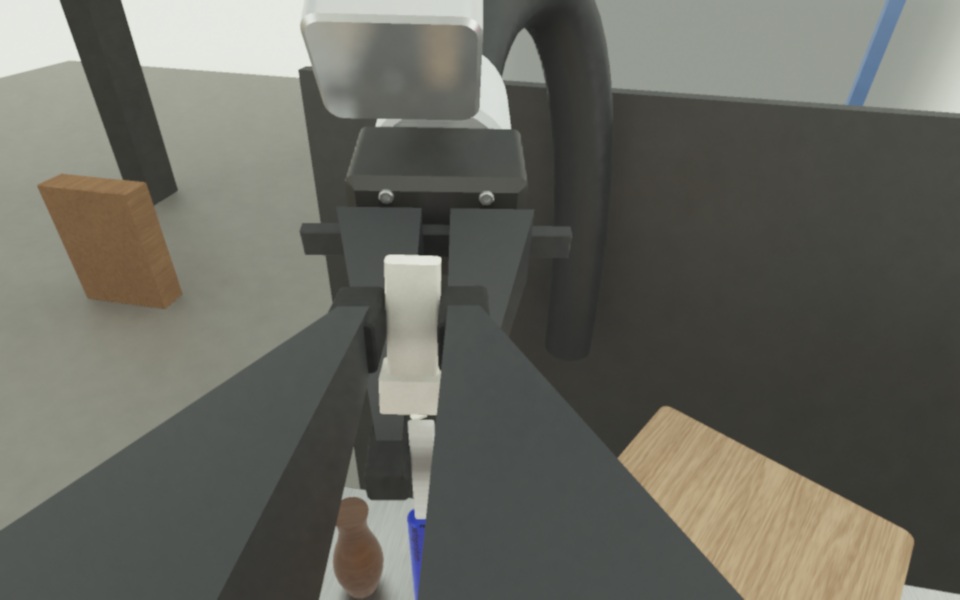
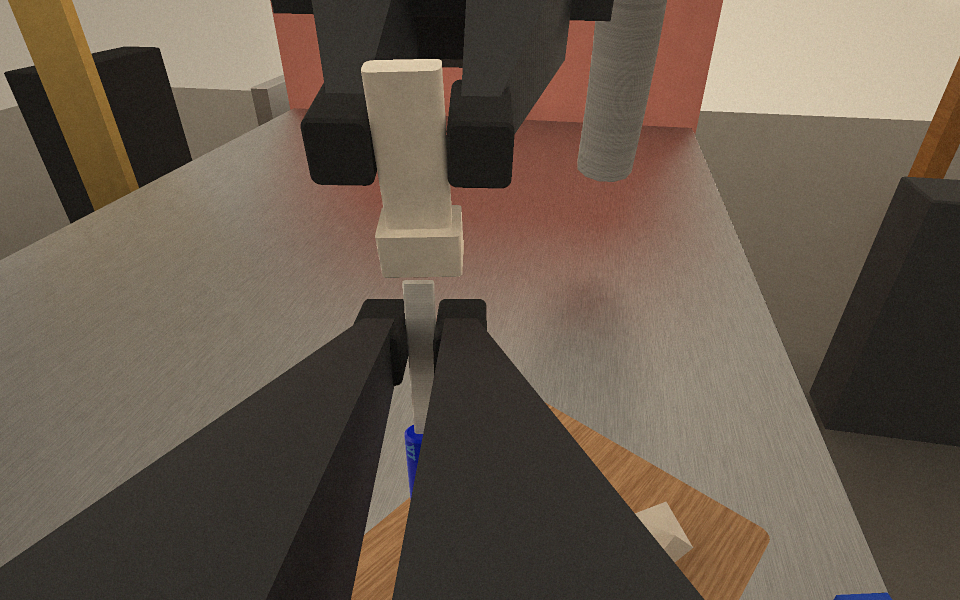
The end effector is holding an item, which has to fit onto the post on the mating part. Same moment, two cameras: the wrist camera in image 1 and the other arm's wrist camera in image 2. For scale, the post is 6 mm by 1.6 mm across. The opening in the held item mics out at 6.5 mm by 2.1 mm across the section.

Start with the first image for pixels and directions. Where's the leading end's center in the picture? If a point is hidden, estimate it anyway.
(413, 402)
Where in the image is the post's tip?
(421, 422)
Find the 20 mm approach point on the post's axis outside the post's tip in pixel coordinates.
(417, 357)
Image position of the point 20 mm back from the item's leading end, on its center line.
(413, 323)
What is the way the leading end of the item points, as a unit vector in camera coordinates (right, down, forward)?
[-0.05, 0.90, 0.43]
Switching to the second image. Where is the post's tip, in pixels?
(418, 281)
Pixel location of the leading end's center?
(424, 261)
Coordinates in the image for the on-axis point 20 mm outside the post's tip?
(411, 177)
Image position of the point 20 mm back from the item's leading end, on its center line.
(412, 159)
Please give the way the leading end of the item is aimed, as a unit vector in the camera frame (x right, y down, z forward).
[0.02, 0.74, 0.67]
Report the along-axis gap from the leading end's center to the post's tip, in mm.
5.0 mm
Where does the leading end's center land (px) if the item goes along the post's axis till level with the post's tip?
(425, 285)
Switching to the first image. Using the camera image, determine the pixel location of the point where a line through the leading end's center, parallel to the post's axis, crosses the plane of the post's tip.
(414, 417)
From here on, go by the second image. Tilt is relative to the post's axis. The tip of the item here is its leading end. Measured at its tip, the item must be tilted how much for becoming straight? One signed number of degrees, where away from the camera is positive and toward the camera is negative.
-11°
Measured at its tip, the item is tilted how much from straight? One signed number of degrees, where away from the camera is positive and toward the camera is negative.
+11°
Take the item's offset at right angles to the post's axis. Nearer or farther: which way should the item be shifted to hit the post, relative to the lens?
Farther
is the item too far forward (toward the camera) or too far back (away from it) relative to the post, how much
too far forward, 1.7 mm
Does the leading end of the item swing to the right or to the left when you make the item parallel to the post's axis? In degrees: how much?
Left, 3°
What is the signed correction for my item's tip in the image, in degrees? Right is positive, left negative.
-3°
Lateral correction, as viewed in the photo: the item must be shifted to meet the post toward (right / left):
Left
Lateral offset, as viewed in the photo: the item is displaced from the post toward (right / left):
Right
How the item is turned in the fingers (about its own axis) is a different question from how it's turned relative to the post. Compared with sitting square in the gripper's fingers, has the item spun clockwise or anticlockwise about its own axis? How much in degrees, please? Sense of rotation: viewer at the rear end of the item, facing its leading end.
0°
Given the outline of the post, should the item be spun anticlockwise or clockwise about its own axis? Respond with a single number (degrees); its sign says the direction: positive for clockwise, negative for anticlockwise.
0
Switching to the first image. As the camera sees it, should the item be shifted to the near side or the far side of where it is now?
the near side
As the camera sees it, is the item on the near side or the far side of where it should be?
the far side
